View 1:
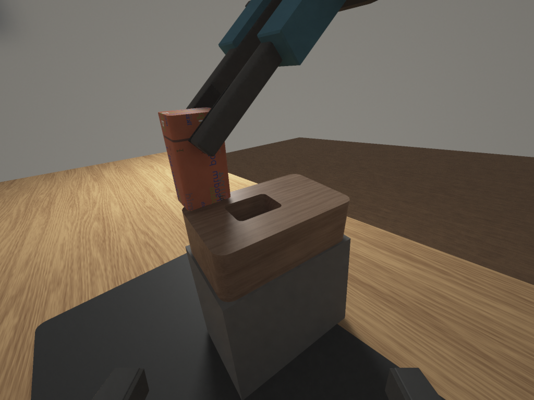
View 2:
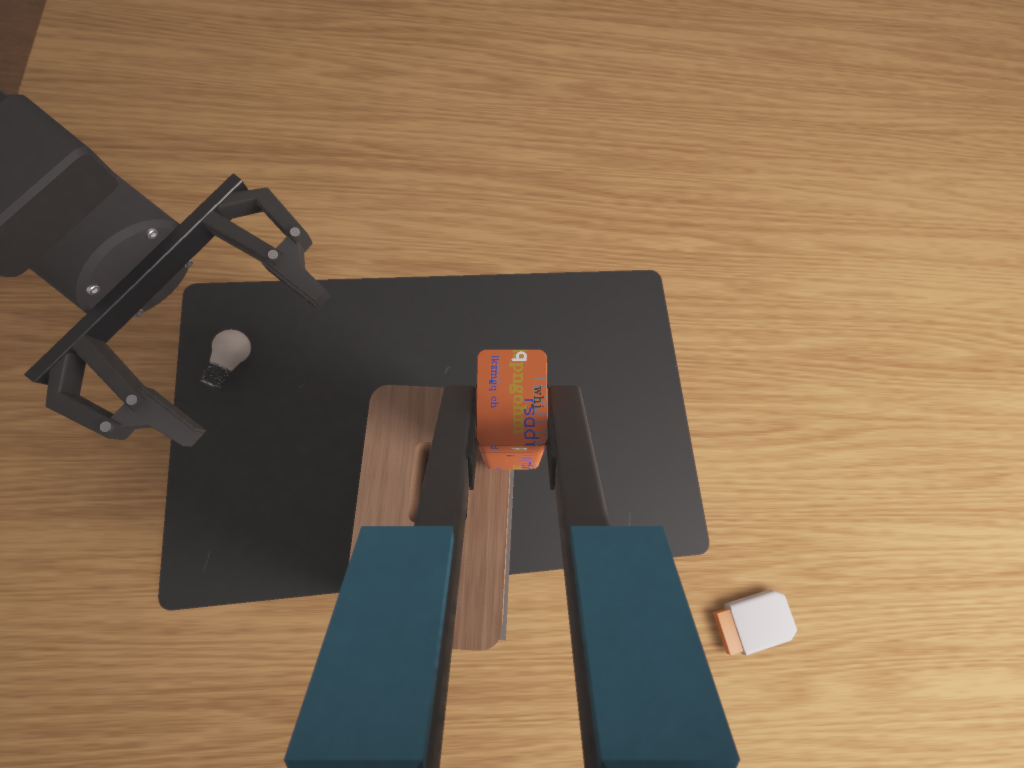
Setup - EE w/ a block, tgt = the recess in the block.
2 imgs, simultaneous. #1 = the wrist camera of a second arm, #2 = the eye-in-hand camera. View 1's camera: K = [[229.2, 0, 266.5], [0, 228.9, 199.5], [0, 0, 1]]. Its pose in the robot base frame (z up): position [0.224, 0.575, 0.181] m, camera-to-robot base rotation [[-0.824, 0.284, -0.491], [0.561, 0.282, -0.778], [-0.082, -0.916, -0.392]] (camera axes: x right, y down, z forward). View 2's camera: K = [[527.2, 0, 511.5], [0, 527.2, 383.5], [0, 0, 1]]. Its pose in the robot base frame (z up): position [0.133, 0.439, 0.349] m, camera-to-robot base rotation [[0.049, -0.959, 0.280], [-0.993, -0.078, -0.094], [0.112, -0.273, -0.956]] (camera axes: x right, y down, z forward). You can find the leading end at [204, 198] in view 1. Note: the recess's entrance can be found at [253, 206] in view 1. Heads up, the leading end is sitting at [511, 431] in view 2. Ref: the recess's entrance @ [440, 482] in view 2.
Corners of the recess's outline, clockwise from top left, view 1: [222, 206], [263, 193], [283, 205], [239, 222]
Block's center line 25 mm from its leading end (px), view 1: [199, 166]
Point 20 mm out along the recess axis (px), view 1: [251, 179]
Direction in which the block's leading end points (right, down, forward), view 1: [0.02, 0.88, 0.48]
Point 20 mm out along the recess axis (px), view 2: [433, 477]
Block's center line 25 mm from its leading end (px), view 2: [511, 419]
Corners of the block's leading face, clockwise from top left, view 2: [485, 395], [538, 395], [539, 469], [484, 469]
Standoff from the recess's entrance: 1.0 mm
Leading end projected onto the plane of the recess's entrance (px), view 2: [511, 432]
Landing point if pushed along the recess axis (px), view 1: [204, 199]
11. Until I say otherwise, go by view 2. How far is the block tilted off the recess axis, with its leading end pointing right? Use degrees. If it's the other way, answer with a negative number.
0
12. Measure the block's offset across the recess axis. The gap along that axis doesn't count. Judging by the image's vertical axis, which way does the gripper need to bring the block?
Down
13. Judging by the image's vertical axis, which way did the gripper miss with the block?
Up
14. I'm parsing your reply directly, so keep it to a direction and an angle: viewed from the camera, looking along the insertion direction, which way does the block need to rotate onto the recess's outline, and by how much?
clockwise 3°
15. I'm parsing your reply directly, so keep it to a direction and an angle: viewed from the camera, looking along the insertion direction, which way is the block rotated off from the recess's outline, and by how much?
counterclockwise 3°
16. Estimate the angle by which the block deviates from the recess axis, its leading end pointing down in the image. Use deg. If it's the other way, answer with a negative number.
0
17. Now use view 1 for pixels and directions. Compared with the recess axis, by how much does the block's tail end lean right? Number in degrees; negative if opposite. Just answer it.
0
